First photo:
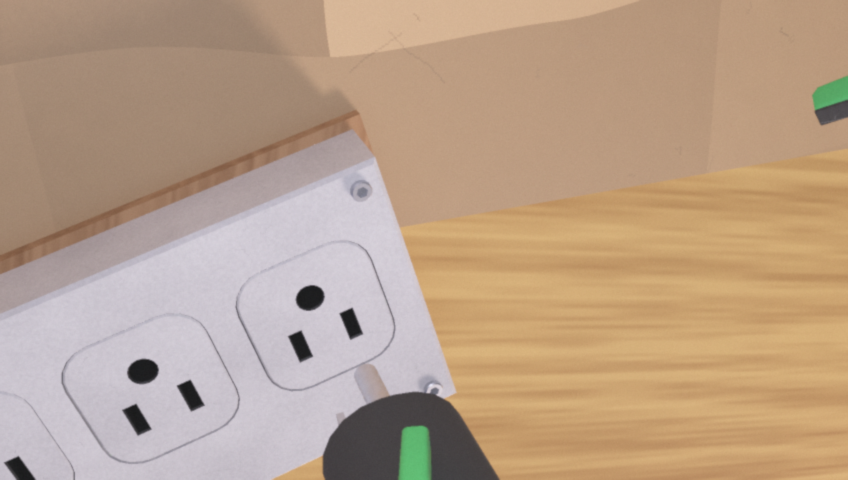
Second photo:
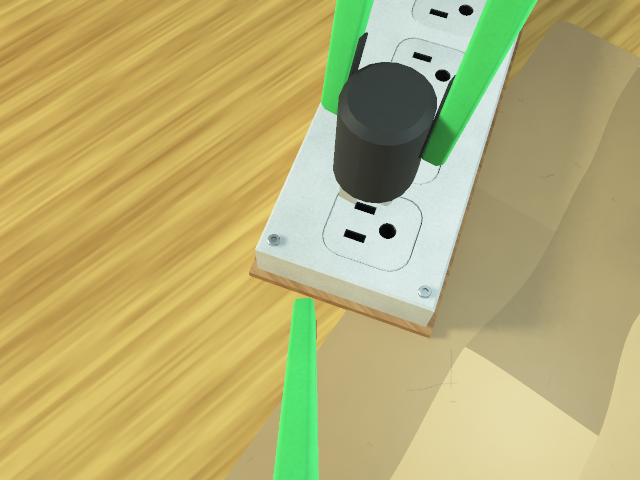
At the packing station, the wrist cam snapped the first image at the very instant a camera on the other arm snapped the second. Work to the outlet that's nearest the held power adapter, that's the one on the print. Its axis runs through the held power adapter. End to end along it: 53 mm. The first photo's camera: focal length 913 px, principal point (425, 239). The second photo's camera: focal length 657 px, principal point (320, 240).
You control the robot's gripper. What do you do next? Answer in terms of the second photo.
Turn the held power adapter 11° counterclockwise, as seen from its rear end. Shift the held power adapter 3.4 mm right and 2.1 mm away from the camera. Then slide it straight in.
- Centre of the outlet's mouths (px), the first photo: (318, 318)
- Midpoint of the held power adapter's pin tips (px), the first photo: (368, 395)
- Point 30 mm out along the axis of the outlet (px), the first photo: (353, 393)
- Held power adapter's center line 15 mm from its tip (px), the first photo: (389, 440)
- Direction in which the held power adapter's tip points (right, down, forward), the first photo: [-0.33, -0.43, 0.84]
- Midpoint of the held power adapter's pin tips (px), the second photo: (370, 192)
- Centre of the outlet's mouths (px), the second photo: (372, 226)
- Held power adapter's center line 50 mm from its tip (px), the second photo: (387, 103)
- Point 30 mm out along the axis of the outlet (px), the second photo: (381, 187)
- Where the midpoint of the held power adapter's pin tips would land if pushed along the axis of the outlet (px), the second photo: (363, 229)
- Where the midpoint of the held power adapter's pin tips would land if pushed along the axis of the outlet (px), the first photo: (333, 323)
